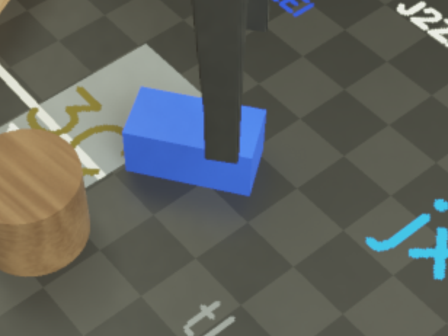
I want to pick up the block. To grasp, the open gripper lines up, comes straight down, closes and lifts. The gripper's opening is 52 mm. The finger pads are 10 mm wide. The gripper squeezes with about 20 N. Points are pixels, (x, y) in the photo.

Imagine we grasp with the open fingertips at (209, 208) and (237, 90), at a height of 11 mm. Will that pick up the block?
Yes
